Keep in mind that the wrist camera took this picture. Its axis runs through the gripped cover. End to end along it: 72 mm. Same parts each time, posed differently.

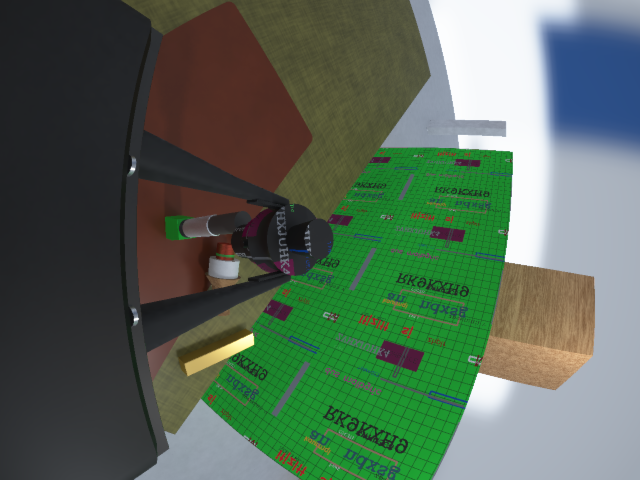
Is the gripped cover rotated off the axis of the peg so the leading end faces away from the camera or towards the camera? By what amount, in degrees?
Away, 7°
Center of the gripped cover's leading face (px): (245, 241)
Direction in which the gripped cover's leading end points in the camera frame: [-0.70, 0.02, 0.72]

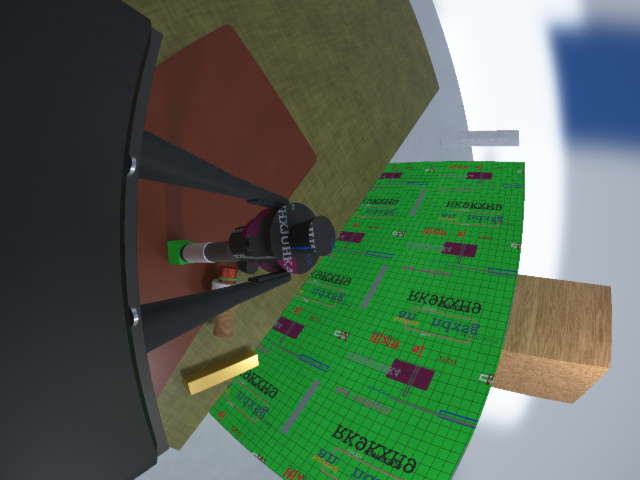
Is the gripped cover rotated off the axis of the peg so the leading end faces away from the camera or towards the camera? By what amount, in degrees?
0°
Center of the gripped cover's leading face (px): (243, 243)
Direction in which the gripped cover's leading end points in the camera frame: [-0.74, 0.06, 0.67]

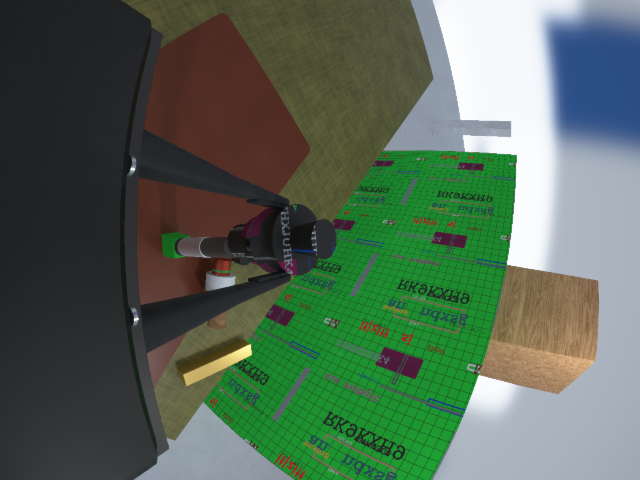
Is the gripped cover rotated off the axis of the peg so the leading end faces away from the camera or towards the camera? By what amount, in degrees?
0°
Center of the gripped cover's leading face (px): (241, 241)
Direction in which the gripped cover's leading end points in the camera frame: [-0.76, 0.02, 0.65]

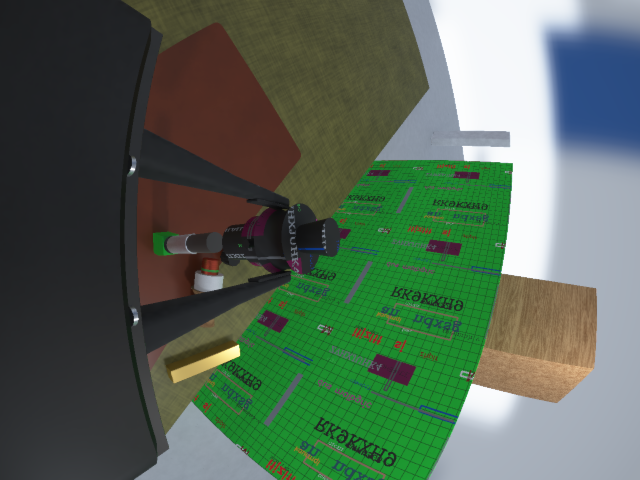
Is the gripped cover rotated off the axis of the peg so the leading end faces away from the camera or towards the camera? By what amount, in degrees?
Towards, 9°
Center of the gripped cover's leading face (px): (234, 242)
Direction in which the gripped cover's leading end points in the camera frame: [-0.86, 0.04, 0.51]

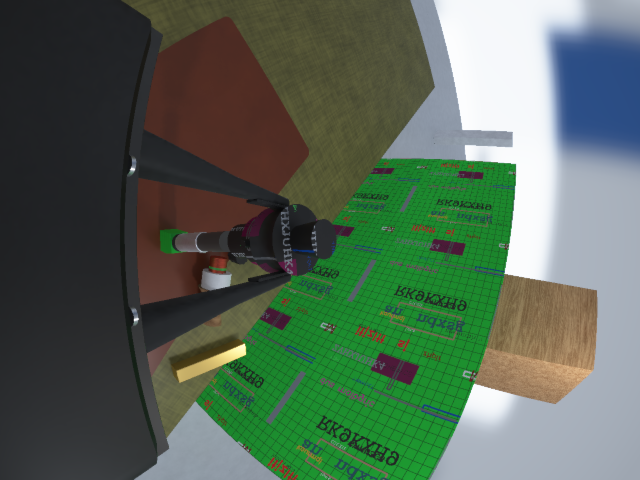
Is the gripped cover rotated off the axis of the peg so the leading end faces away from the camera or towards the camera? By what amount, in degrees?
0°
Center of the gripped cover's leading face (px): (241, 241)
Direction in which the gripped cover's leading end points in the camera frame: [-0.76, 0.02, 0.65]

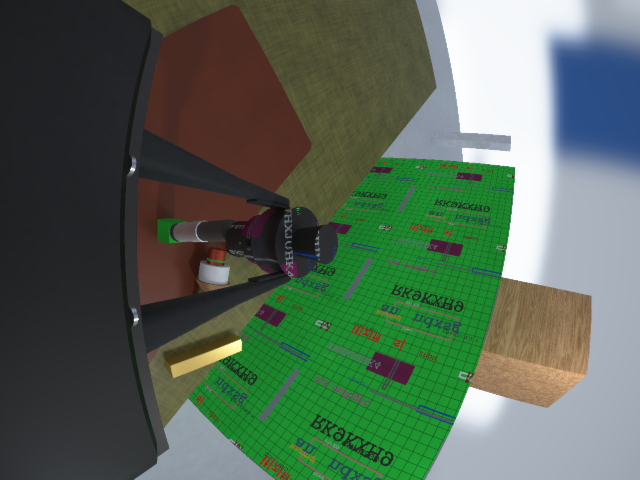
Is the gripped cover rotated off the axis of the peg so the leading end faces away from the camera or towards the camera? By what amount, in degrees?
Towards, 2°
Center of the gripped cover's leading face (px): (239, 238)
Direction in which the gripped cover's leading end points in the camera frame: [-0.80, -0.04, 0.60]

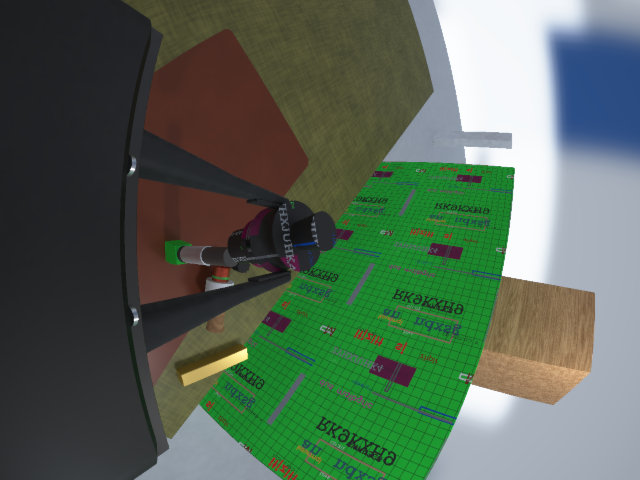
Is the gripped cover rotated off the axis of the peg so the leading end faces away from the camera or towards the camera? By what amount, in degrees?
0°
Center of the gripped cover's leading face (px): (241, 246)
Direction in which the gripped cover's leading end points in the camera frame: [-0.76, 0.13, 0.64]
